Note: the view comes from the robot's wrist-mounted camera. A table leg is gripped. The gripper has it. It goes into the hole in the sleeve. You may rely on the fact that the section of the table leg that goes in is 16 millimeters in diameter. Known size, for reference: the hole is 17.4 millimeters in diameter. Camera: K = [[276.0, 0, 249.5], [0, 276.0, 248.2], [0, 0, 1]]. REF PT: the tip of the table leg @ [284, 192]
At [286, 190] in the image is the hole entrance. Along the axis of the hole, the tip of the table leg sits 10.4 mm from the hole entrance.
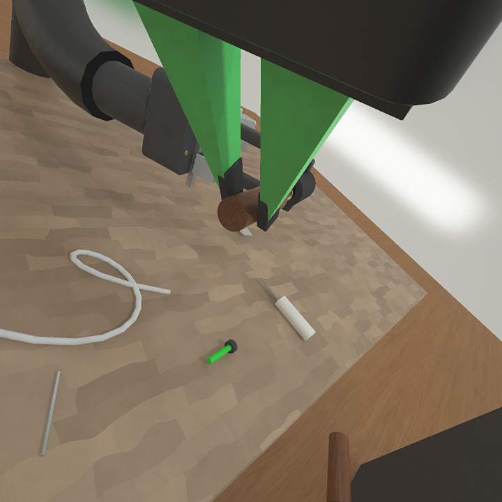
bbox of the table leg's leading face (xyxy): [276, 183, 292, 200]
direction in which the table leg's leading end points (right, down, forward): [0.47, -0.33, 0.82]
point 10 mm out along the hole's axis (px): [281, 192]
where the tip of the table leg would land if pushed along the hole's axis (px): [288, 190]
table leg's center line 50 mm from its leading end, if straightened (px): [255, 205]
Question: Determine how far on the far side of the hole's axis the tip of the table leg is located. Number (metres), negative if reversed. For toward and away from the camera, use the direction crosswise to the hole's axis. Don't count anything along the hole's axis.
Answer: -0.0021
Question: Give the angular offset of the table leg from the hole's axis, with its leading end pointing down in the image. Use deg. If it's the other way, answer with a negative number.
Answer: 0
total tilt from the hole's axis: 2°
